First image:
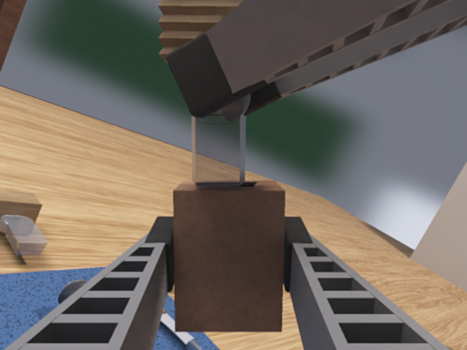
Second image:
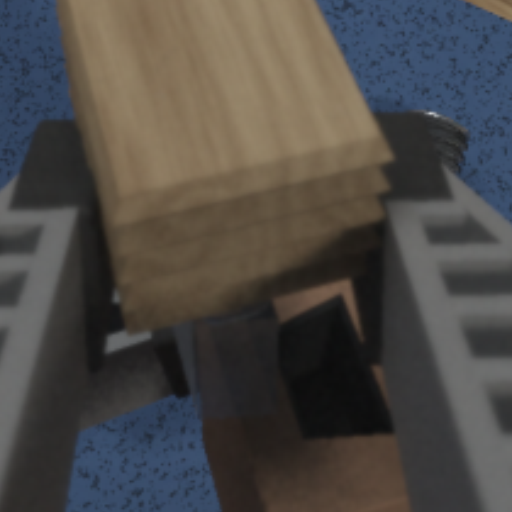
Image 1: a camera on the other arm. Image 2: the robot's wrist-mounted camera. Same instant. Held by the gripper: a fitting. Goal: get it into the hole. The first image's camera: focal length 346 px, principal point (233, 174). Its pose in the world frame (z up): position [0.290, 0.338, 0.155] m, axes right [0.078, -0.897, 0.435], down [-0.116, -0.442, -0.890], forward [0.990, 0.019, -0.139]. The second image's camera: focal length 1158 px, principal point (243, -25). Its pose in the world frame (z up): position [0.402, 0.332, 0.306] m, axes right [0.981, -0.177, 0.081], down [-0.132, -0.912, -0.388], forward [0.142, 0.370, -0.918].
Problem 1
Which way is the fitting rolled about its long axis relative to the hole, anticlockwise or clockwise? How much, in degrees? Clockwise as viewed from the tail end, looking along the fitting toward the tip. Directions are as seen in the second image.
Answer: 0.0 deg
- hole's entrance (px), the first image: (230, 184)
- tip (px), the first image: (218, 184)
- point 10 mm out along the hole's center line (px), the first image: (230, 159)
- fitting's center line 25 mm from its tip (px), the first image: (218, 115)
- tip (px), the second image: (219, 362)
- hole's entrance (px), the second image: (326, 371)
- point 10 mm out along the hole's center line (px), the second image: (330, 334)
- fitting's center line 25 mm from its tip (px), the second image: (216, 261)
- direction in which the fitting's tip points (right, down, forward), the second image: [0.01, 0.74, 0.67]
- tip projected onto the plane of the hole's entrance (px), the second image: (220, 369)
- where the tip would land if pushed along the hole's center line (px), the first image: (218, 189)
